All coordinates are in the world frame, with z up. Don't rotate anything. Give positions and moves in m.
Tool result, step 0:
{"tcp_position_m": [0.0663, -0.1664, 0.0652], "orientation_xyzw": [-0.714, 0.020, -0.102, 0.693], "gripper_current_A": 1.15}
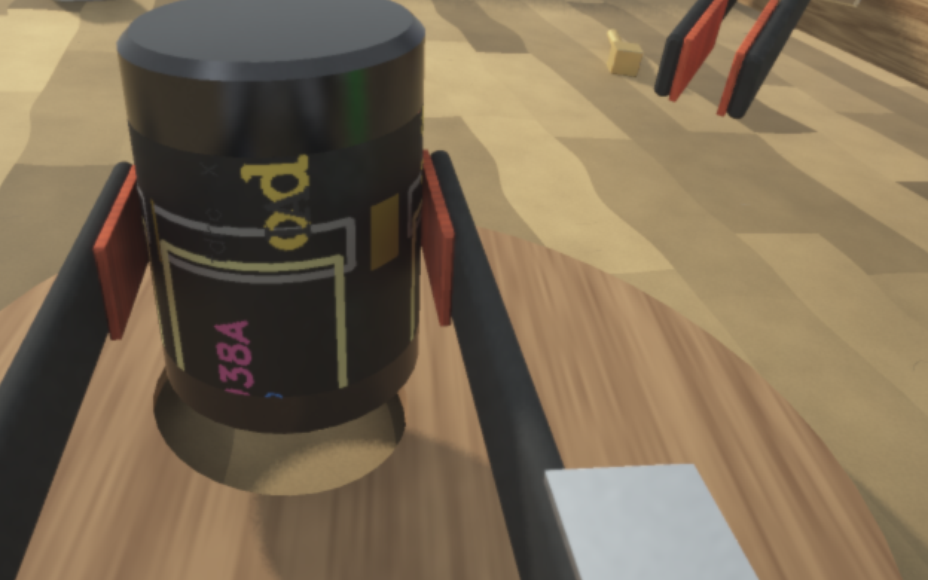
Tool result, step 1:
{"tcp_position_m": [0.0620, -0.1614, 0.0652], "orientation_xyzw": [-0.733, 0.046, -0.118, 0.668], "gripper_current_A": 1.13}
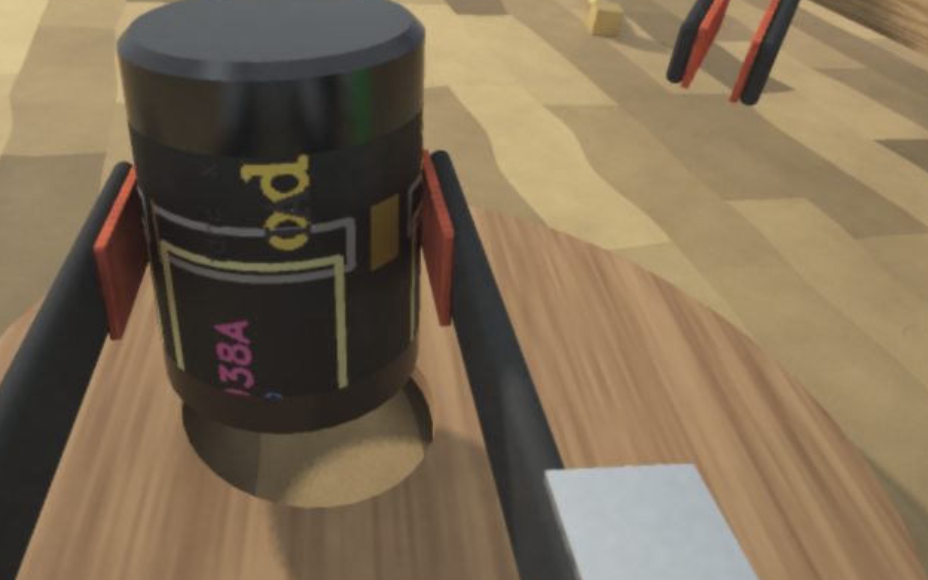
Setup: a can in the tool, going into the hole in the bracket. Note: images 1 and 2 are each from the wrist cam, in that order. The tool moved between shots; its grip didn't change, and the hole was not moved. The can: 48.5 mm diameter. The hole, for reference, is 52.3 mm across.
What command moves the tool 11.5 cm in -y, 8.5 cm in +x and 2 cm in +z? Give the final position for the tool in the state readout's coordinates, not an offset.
[0.1470, -0.2764, 0.0852]
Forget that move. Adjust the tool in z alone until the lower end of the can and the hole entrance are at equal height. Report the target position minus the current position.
[0.0000, 0.0000, -0.0149]
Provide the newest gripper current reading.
1.13 A
